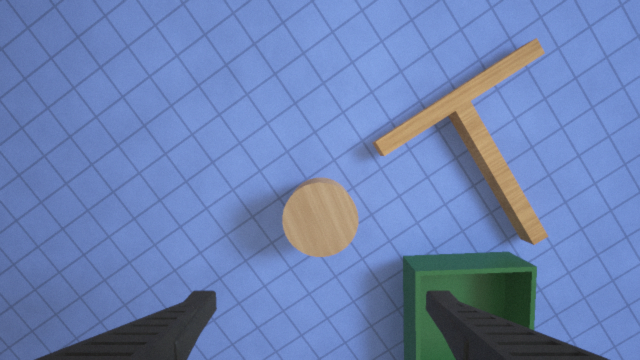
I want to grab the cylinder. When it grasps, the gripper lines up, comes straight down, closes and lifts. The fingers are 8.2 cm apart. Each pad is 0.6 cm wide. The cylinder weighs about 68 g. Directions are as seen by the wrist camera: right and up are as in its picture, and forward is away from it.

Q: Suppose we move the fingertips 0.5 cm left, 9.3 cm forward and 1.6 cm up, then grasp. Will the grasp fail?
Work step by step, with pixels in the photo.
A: Open fingertips: [259, 222] and [368, 222]
Their height above the table: 4.5 cm
Way in: clear.
Between the pads: nothing. They close 0.2 cm short of it.
Answer: Yes.

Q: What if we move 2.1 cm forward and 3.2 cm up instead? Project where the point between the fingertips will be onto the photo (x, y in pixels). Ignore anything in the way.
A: [320, 213]
